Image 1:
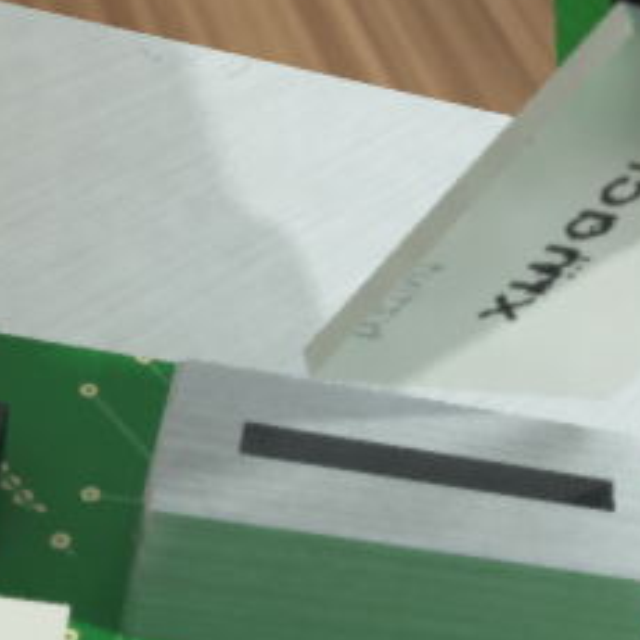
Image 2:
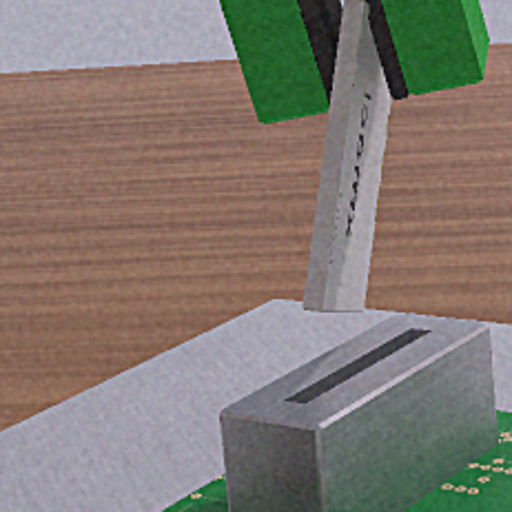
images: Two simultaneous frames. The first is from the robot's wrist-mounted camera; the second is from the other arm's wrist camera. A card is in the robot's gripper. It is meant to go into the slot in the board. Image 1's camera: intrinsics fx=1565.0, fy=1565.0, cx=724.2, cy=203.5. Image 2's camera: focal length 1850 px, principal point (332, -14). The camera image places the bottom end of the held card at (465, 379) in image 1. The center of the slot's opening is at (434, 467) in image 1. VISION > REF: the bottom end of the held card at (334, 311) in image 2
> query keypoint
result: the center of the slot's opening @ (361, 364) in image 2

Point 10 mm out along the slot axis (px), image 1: (470, 365)
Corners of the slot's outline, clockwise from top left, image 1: (244, 421), (613, 480), (614, 512), (238, 453)
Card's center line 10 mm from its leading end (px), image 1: (554, 291)
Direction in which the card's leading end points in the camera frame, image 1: [-0.64, 0.60, 0.49]
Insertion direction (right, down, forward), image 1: [-0.34, 0.73, 0.59]
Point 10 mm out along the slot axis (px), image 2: (353, 272)
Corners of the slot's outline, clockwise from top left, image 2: (283, 400), (411, 328), (432, 330), (305, 404)
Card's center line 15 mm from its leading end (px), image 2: (353, 171)
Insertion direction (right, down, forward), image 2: [0.09, 0.99, 0.12]
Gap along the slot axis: 5.2 mm
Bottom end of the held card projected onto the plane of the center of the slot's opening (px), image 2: (338, 358)
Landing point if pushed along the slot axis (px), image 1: (447, 431)
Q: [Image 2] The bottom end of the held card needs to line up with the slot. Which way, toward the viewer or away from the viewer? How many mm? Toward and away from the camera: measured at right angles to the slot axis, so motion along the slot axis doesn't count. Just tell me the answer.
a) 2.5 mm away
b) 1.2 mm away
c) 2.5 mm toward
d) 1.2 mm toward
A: c
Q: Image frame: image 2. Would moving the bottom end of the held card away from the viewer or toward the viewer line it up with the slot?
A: Toward
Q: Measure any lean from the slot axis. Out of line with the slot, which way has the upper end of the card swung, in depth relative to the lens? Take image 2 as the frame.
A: Away from the lens
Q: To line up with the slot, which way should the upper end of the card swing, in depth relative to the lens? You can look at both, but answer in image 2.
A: Toward the lens
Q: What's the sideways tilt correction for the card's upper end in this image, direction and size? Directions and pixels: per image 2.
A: Left, 13°
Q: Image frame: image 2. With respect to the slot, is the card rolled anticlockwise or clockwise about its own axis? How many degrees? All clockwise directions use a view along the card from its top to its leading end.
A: Anticlockwise, 23°
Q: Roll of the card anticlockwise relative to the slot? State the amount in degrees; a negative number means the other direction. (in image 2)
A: 23
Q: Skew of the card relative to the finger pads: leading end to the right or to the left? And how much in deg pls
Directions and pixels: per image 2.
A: Left, 17°
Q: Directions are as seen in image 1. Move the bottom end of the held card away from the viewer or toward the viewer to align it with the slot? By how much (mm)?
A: Toward, 3.4 mm
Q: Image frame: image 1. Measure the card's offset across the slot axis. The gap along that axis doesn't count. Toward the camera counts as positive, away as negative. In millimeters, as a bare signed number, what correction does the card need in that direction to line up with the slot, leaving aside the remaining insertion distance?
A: 3.4
